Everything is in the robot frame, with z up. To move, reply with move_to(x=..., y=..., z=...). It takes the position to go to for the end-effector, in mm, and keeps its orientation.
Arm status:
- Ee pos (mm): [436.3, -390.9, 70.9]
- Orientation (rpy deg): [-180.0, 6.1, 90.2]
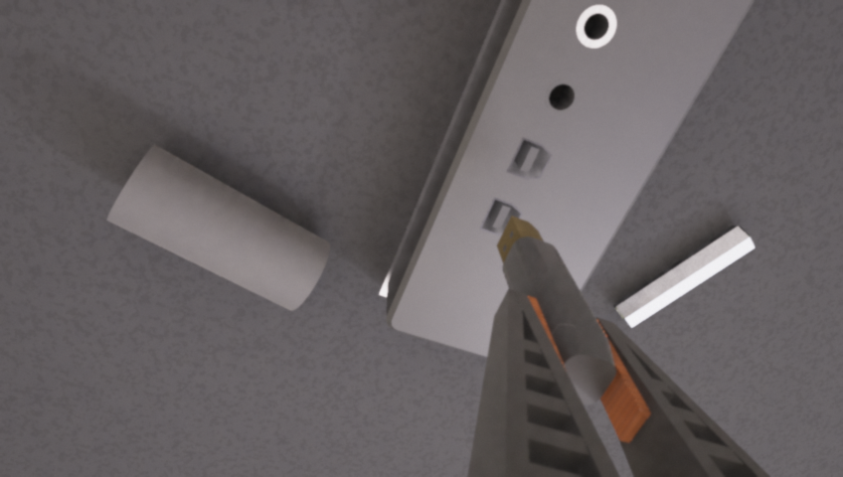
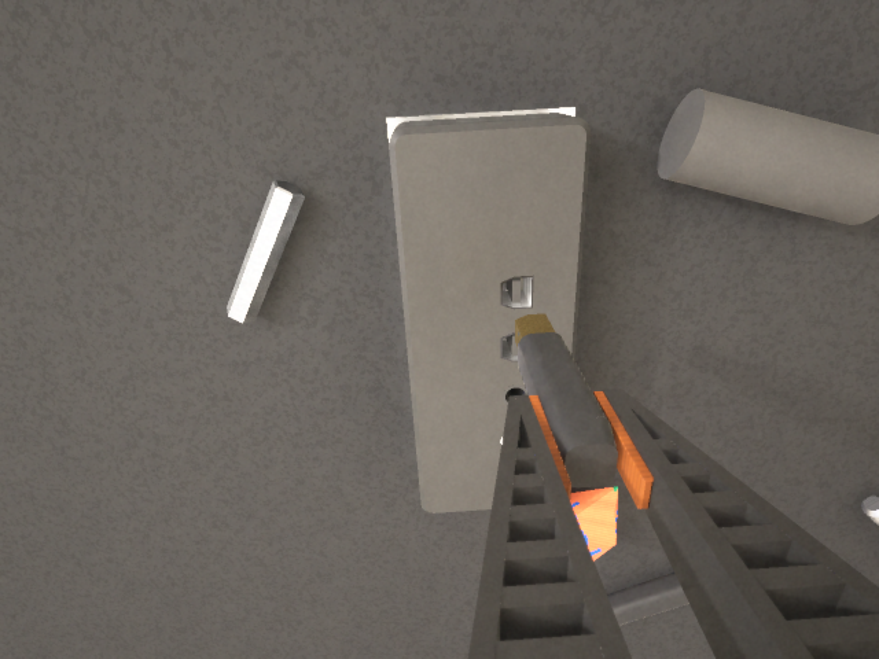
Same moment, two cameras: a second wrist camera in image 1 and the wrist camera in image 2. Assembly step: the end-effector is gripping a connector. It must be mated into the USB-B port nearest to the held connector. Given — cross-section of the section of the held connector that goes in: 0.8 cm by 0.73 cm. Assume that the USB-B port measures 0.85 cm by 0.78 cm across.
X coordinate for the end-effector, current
436.3 mm
